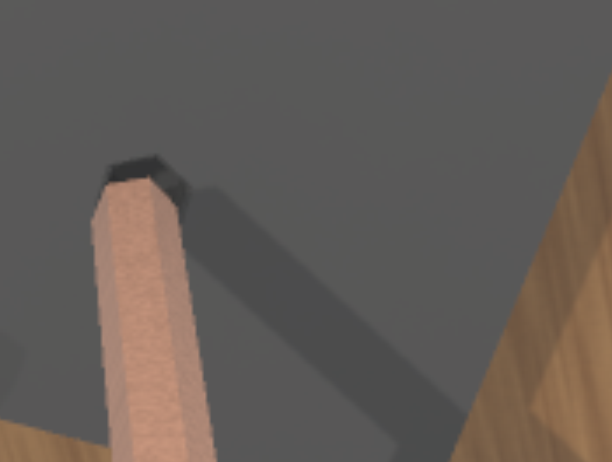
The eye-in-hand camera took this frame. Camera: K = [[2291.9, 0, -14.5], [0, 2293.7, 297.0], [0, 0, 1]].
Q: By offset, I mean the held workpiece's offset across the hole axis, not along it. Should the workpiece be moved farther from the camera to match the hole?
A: Yes
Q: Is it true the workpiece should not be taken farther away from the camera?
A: No
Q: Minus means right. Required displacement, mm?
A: -0.6 mm
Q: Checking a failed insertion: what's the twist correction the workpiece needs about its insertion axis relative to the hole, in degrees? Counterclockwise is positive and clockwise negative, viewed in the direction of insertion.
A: 5°
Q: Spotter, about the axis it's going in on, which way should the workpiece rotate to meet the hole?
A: Counterclockwise
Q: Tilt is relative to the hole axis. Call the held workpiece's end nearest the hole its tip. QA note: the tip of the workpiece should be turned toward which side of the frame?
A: Right
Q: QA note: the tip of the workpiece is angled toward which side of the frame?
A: Left
